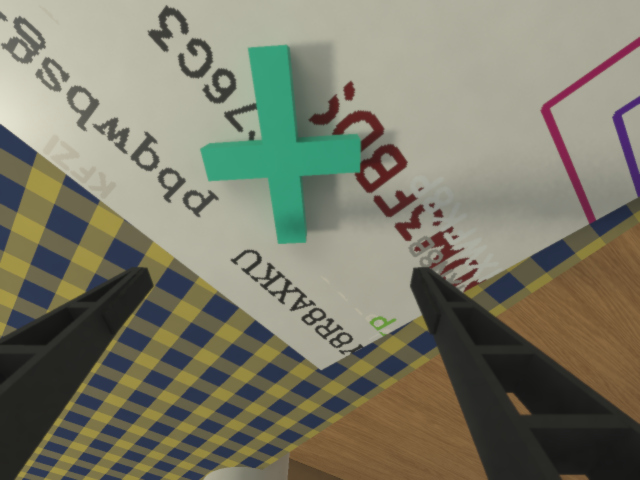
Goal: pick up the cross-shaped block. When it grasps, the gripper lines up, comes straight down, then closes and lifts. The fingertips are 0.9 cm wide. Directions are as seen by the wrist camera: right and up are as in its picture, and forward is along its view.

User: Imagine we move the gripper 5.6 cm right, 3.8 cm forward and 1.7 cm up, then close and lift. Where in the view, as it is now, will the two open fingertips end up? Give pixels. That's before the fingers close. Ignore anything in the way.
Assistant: (302, 235) and (496, 235)

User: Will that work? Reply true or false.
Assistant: false

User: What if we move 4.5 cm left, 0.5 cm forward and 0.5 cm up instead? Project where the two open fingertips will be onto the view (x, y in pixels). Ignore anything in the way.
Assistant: (46, 263) and (295, 263)

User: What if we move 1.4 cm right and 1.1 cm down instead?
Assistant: (188, 303) and (448, 304)

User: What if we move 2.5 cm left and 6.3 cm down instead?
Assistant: (85, 439) and (345, 439)

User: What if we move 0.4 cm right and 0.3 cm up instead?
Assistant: (162, 269) and (422, 269)
